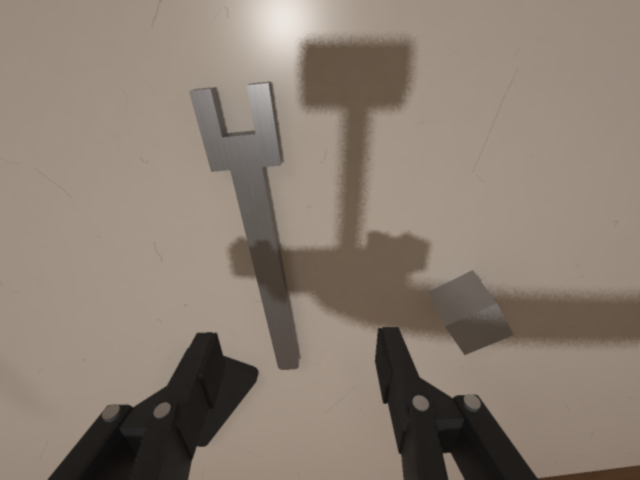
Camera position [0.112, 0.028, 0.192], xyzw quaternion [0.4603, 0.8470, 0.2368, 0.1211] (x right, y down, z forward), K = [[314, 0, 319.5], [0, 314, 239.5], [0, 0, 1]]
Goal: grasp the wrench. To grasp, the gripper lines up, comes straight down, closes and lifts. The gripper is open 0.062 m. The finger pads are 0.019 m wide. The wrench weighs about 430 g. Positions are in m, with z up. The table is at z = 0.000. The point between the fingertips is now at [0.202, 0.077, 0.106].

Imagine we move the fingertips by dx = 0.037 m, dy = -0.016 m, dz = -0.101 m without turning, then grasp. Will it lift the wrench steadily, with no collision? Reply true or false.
true

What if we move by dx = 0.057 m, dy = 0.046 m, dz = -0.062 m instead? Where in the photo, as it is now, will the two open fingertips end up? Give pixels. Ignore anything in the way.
[271, 348] and [361, 345]

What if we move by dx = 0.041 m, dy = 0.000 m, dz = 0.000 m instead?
[185, 400] and [320, 396]
